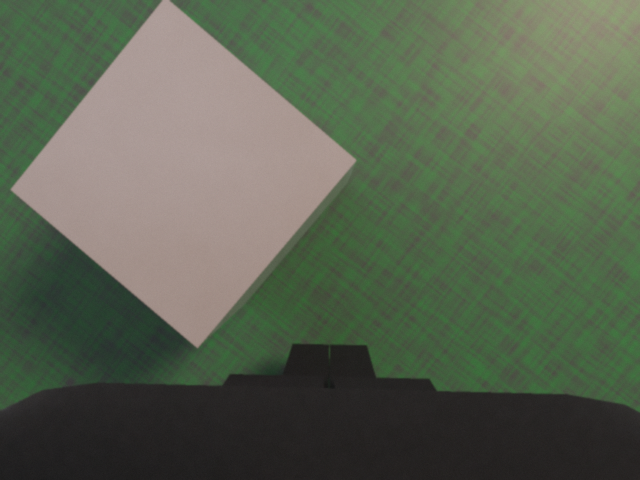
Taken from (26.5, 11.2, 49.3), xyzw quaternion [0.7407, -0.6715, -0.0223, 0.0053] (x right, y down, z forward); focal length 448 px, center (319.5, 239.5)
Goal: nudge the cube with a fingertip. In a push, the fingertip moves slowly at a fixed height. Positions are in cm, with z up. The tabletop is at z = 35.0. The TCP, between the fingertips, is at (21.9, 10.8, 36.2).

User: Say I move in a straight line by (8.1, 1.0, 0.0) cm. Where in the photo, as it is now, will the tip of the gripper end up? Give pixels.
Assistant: (322, 98)

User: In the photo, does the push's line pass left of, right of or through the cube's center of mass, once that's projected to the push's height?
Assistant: Right of it

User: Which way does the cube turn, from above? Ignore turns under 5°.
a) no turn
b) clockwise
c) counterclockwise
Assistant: c
